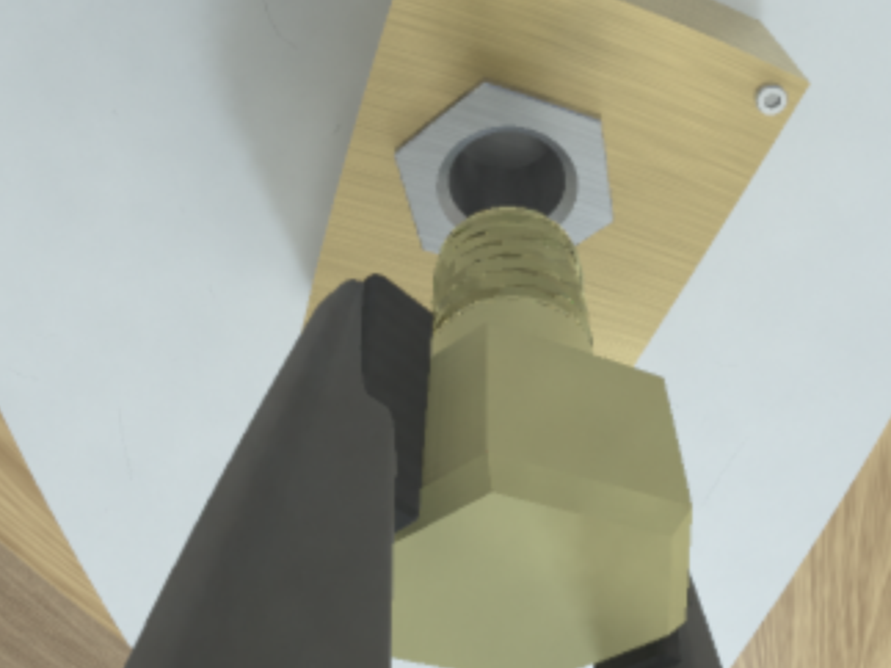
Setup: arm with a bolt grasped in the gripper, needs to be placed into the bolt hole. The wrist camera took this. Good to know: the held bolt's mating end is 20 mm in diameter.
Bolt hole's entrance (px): (507, 188)
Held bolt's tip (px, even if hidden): (507, 266)
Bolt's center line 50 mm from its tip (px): (517, 571)
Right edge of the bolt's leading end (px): (574, 264)
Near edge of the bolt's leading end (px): (505, 208)
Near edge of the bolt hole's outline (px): (505, 136)
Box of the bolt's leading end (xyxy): [441, 208, 574, 319]
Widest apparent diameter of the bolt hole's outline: 119 px
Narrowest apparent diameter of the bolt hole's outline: 100 px
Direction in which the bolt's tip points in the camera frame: [0.00, -0.72, 0.69]
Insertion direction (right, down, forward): [0.00, -0.76, 0.65]
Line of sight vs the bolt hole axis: 31°
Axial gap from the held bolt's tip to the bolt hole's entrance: 34 mm
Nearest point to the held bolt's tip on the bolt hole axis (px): (511, 312)
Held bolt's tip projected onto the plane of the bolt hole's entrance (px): (503, 147)
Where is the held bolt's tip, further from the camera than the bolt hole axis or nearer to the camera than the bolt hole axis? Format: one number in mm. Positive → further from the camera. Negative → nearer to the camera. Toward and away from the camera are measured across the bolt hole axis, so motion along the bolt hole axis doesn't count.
-8
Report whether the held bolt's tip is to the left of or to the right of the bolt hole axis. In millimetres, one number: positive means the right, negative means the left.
0
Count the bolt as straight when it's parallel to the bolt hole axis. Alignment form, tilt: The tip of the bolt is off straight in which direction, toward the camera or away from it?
The tip is off straight by 3° away from the camera.
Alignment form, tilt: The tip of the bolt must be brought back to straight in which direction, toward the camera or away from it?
The tip must be brought back 3° toward the camera.
